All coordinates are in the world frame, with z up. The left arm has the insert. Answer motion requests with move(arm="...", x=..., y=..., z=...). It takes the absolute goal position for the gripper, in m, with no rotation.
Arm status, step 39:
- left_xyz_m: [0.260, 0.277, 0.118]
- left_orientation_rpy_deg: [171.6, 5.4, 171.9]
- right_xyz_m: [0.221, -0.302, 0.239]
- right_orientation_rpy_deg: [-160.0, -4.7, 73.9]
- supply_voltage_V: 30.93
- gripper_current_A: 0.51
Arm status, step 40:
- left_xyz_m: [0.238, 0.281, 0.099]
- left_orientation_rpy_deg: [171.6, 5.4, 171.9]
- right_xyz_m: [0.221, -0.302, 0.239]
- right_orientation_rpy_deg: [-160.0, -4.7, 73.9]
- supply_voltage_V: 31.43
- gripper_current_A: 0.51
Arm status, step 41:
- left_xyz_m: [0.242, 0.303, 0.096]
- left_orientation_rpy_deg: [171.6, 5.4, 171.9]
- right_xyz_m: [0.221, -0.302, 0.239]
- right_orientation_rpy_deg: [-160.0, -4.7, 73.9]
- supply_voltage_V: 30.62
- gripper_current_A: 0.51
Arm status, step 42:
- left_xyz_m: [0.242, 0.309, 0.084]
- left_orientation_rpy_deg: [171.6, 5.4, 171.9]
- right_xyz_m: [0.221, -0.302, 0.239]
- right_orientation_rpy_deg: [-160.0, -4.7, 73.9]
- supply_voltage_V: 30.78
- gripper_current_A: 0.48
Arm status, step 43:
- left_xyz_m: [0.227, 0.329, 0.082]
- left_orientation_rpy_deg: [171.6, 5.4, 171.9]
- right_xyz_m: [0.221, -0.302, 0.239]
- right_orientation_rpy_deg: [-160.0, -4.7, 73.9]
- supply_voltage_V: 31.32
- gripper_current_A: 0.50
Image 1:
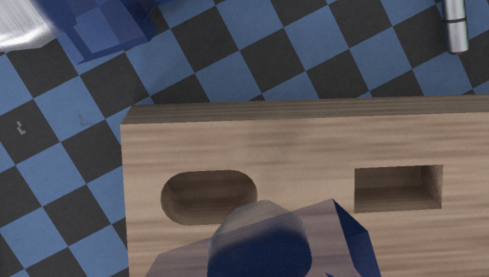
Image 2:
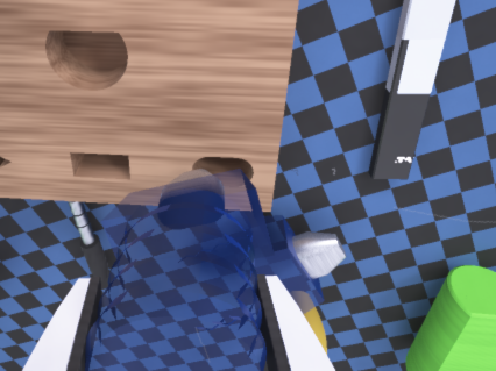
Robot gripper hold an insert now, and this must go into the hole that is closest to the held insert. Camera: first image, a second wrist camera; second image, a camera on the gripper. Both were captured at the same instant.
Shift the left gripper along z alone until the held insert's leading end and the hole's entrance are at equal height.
move(arm="left", x=0.227, y=0.329, z=0.075)
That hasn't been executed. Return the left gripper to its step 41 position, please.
move(arm="left", x=0.242, y=0.303, z=0.096)
